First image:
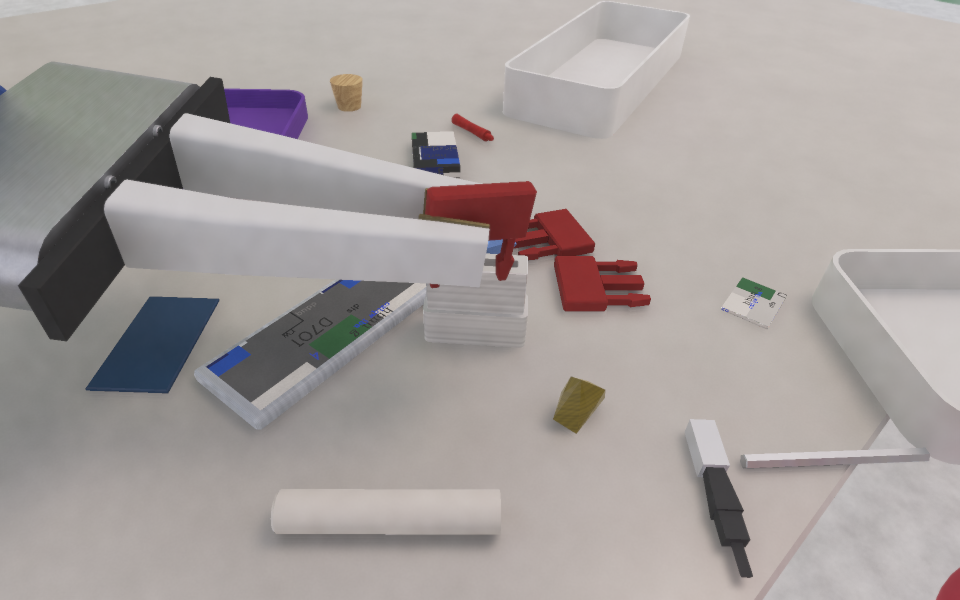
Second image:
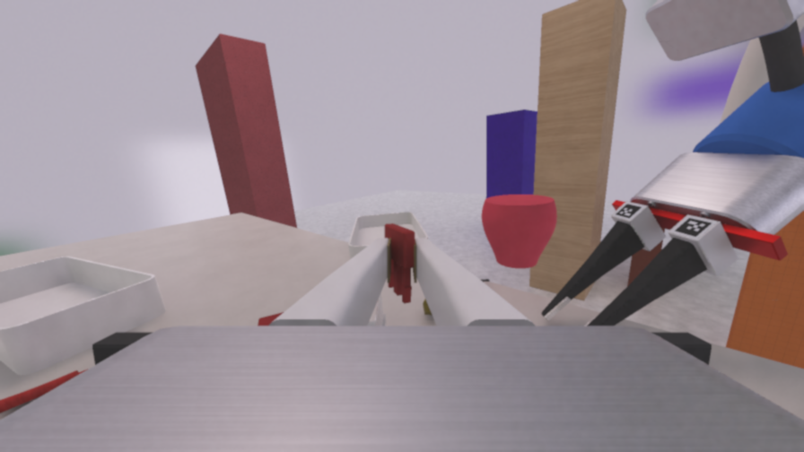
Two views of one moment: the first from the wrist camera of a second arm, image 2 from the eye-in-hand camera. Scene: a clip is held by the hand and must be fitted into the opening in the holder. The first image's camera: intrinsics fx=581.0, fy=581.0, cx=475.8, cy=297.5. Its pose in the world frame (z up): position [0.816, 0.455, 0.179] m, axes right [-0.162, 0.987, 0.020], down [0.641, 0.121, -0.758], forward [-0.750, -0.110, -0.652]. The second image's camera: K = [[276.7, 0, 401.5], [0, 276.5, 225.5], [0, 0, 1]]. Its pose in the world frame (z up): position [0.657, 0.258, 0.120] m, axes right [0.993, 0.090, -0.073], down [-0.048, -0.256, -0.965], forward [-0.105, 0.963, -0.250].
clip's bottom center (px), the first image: (468, 280)
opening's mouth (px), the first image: (477, 261)
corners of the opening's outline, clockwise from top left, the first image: (437, 255), (518, 260), (518, 267), (435, 262)
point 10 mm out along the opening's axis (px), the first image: (477, 243)
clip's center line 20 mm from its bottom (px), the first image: (474, 242)
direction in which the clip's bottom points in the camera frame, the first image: [-0.13, 0.70, 0.71]
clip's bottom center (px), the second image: (398, 293)
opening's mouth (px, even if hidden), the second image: (368, 302)
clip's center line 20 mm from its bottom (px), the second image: (398, 264)
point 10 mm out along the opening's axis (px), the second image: (366, 289)
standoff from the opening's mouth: 0.6 cm
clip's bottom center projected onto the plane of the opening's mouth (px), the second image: (399, 302)
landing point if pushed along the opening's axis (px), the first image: (467, 292)

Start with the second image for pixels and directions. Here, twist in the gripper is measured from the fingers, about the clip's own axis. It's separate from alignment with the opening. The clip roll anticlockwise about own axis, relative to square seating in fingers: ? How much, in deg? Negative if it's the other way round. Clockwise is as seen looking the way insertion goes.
20.6

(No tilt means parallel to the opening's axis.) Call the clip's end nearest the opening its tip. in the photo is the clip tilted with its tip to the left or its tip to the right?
left

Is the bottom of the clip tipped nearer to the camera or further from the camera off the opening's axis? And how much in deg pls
nearer, 6.2°

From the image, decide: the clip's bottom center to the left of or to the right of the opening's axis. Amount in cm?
right, 2.1 cm

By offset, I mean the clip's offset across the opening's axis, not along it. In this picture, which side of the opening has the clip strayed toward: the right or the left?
It has strayed toward the right.

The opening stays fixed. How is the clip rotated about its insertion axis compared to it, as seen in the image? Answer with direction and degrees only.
counterclockwise 20.6 degrees

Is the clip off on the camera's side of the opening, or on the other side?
the camera's side

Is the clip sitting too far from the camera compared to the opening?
No
